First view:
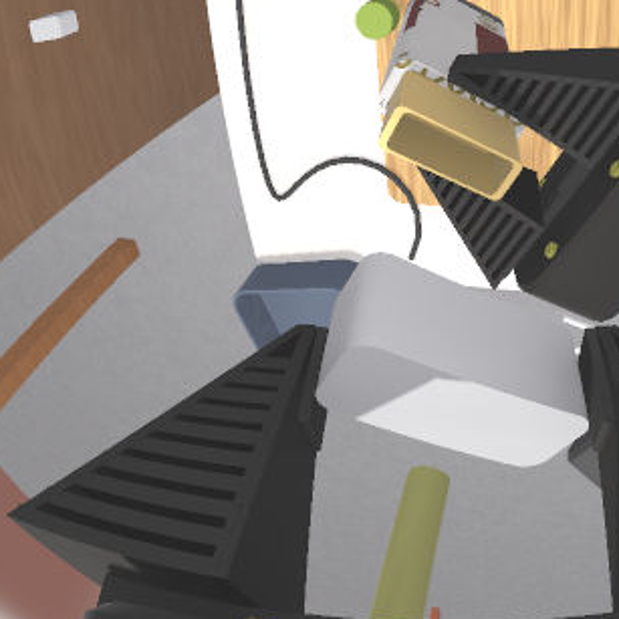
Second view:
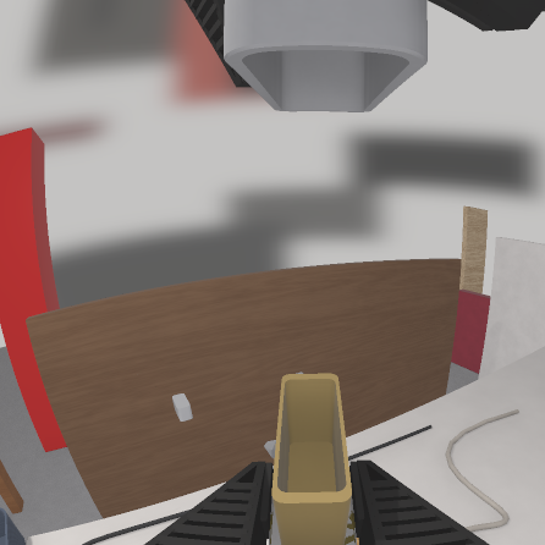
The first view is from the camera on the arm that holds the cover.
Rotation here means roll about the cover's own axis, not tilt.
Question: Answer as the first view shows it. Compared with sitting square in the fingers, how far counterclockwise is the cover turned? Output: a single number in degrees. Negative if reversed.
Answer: -30
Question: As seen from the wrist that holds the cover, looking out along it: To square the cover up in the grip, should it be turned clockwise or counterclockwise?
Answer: Counterclockwise
